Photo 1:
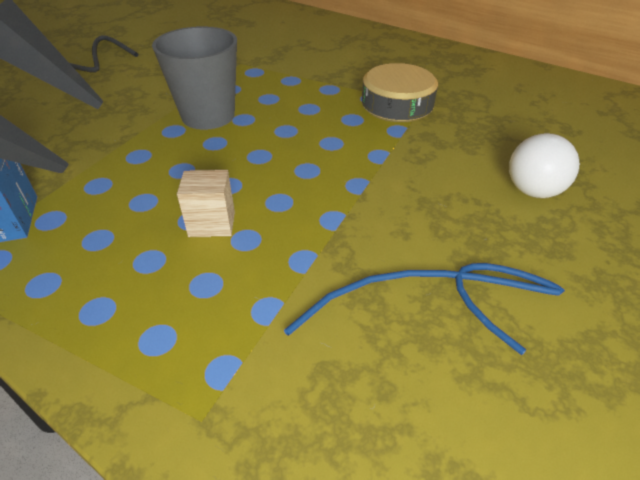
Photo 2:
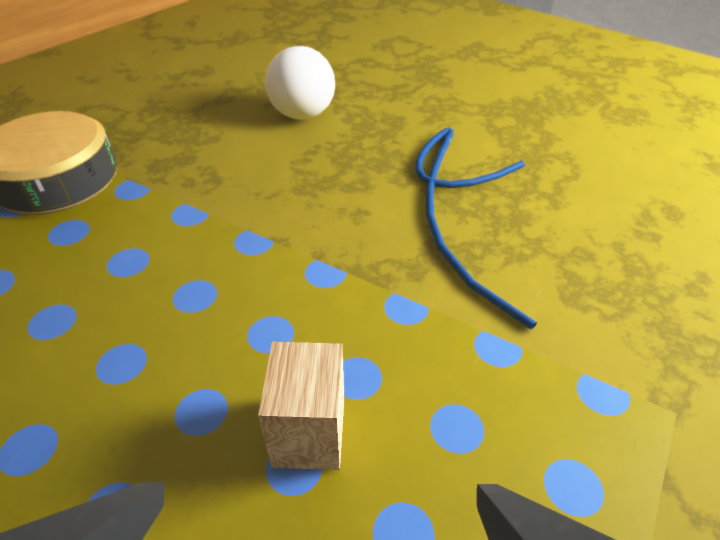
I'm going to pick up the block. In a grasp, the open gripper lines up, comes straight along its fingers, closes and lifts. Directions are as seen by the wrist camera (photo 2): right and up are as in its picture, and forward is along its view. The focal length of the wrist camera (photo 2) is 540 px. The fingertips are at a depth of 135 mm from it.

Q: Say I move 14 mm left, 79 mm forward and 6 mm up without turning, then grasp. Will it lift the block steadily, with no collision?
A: No
